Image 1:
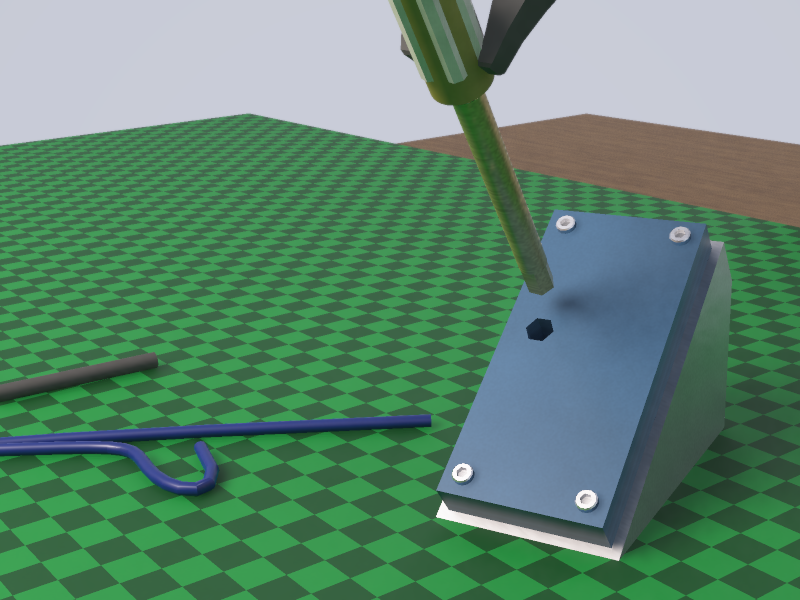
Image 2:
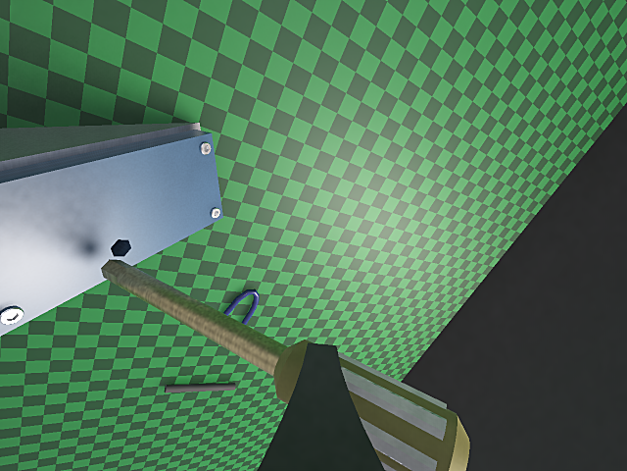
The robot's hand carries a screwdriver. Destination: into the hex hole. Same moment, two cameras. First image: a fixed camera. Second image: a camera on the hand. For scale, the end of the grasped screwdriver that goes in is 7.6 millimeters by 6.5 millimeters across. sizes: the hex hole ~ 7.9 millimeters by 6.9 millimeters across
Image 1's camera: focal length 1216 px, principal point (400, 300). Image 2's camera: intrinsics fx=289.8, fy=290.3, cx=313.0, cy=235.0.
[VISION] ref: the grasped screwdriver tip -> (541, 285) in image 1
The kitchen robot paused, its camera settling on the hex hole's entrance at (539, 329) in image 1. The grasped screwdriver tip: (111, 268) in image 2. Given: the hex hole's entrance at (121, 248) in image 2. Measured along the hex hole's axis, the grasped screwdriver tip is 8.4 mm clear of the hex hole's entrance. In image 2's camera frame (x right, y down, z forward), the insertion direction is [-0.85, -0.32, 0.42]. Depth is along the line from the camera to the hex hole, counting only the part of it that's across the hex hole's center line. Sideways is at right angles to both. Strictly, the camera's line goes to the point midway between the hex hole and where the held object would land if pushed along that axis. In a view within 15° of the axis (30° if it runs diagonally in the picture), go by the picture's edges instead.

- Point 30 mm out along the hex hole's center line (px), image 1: (510, 259)
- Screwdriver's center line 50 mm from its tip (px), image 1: (493, 160)
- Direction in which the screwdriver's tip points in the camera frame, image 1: [0.31, 0.56, 0.76]
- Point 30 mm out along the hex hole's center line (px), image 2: (171, 277)
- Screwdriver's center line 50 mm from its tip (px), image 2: (214, 325)
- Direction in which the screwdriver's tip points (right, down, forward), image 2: [-0.87, -0.28, 0.41]
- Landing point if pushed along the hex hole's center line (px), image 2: (98, 259)
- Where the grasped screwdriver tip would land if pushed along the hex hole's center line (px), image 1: (549, 304)

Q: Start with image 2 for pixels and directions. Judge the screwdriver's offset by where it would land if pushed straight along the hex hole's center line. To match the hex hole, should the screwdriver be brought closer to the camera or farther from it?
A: Farther

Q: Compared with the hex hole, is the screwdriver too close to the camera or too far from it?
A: Too close

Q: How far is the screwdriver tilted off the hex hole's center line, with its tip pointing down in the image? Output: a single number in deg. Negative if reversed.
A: +3

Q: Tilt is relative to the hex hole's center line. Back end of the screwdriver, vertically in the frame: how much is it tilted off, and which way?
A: 3°, up

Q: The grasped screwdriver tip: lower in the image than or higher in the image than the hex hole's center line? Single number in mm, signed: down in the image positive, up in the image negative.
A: +7.5

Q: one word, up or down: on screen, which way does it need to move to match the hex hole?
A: up

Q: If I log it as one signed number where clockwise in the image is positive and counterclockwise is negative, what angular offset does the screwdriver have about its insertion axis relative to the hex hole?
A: 6°
